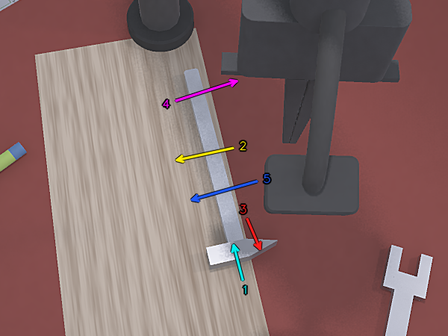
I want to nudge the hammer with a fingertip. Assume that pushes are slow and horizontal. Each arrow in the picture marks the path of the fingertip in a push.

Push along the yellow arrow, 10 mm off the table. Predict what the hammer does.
It slides, and turns counterclockwise by about 25° (seen from above).
